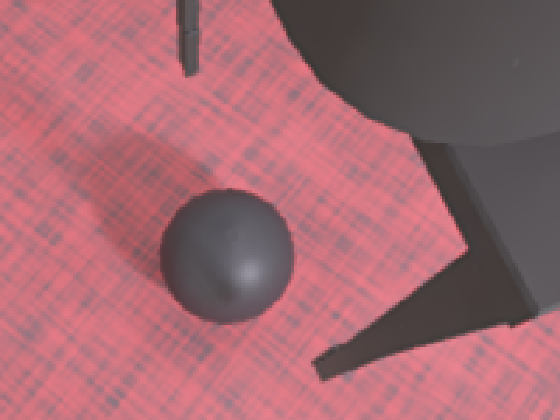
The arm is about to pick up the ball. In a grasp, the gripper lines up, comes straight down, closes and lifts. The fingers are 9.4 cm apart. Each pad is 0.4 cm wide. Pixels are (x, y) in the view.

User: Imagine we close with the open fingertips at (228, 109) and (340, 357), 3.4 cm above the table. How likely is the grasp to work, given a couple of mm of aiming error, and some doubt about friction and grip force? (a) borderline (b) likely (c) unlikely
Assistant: c
